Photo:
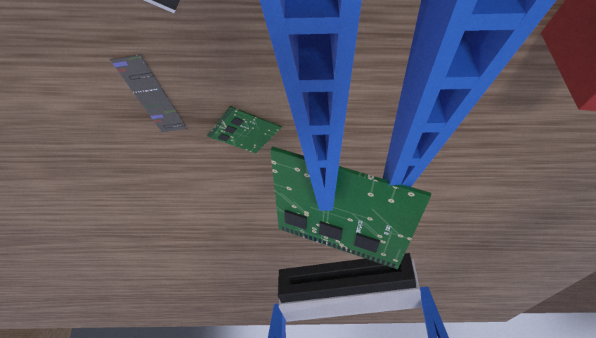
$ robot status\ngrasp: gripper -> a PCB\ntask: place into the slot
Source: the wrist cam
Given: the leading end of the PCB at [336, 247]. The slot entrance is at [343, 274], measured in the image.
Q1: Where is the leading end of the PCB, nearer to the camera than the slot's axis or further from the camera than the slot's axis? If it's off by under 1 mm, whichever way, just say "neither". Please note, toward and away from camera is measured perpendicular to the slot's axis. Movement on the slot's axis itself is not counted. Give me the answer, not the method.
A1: Nearer
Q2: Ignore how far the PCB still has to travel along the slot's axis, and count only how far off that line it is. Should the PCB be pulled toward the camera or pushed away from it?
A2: pushed
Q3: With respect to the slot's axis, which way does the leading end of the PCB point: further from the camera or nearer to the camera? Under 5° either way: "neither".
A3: Further
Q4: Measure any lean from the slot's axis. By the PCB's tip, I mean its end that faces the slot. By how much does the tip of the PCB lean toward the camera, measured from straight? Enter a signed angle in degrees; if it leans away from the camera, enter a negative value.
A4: -12°
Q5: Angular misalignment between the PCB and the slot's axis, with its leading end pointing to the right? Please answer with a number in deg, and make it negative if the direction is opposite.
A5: -10
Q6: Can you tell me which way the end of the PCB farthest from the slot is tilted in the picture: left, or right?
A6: Right
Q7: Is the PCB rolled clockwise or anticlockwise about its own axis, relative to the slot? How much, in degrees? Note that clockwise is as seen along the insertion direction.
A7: Clockwise, 22°
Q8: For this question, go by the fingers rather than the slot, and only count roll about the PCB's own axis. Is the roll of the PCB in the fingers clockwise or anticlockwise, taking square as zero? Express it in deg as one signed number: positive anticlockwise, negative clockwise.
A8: -22
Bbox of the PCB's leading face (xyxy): [279, 226, 397, 269]
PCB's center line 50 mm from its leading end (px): [346, 178]
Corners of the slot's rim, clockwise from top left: [288, 277], [400, 263], [401, 270], [288, 284]
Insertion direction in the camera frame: [0.23, 0.69, 0.69]
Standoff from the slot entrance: 30 mm
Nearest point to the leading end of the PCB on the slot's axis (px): [331, 235]
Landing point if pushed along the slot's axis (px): [348, 285]
